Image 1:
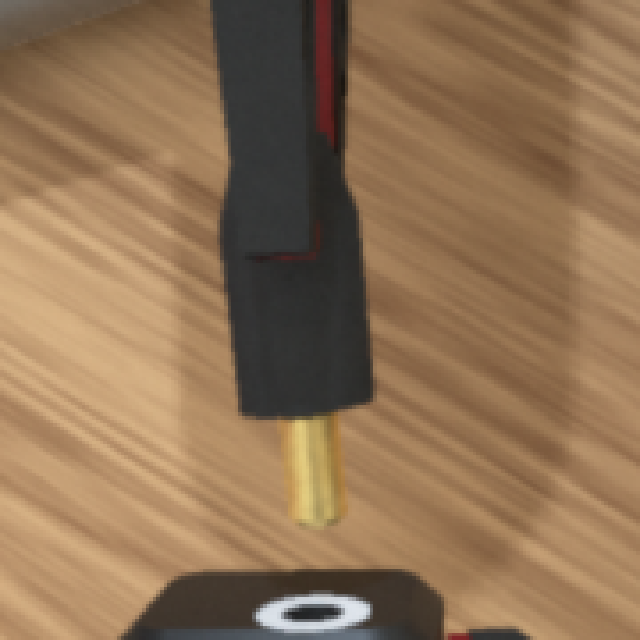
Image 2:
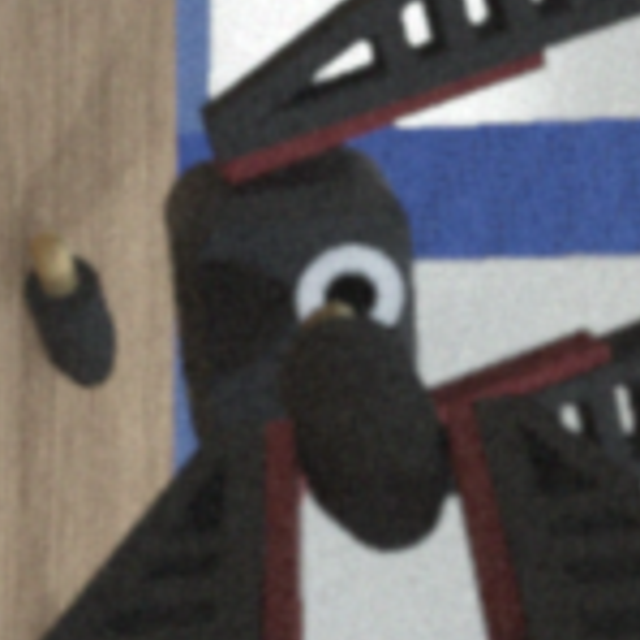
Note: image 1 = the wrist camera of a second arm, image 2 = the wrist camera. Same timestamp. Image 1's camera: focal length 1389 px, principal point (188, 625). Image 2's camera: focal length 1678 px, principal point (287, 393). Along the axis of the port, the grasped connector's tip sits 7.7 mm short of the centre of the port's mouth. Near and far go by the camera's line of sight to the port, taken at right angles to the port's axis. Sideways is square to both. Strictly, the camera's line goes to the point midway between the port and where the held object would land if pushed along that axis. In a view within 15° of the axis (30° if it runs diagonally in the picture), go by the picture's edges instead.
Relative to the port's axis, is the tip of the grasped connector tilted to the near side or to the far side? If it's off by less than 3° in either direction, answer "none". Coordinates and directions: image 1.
none
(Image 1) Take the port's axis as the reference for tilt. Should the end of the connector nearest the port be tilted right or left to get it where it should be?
left
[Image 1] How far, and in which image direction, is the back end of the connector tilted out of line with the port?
3° to the left
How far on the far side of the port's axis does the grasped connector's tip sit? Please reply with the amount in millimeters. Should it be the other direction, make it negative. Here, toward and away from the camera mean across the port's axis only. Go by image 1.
3.4
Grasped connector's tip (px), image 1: (319, 522)
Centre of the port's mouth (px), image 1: (312, 613)
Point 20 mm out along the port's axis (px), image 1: (300, 397)
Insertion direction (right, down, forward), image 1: [0.08, 0.95, 0.30]
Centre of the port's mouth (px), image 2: (350, 297)
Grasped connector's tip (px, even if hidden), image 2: (327, 325)
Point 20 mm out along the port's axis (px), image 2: (386, 377)
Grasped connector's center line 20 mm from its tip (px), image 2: (363, 423)
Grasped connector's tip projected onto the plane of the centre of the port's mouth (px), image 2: (315, 296)
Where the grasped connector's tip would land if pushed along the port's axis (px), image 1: (323, 602)
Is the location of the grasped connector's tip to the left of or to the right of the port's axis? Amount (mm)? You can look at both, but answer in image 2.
3.2 mm left
